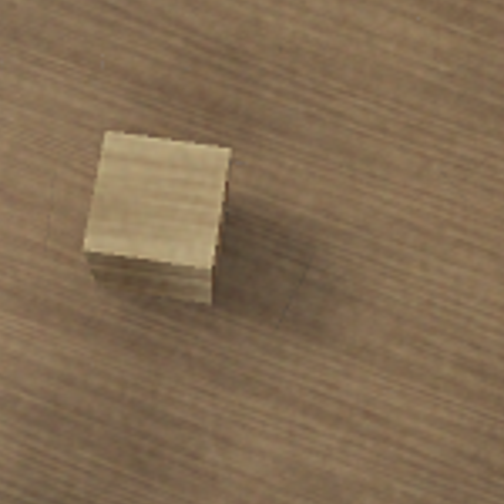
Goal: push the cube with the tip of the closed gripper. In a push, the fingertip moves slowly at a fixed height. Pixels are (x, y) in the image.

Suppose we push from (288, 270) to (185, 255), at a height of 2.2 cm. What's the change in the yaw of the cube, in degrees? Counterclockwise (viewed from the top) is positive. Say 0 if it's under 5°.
-23
